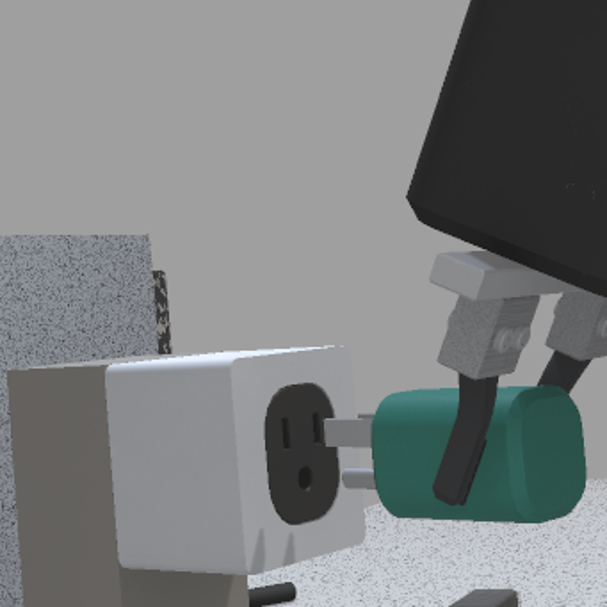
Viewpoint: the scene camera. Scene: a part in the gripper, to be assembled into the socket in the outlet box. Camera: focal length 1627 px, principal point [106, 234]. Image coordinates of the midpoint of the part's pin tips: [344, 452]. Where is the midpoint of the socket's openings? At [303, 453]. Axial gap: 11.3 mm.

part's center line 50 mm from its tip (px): [536, 453]
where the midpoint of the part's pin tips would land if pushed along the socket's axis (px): [303, 452]
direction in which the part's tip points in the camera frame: [-0.69, 0.09, 0.72]
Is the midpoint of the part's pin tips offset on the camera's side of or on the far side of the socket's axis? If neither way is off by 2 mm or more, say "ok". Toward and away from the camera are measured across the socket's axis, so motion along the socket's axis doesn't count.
ok
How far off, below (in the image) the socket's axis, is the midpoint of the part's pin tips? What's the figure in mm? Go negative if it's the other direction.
-0.2
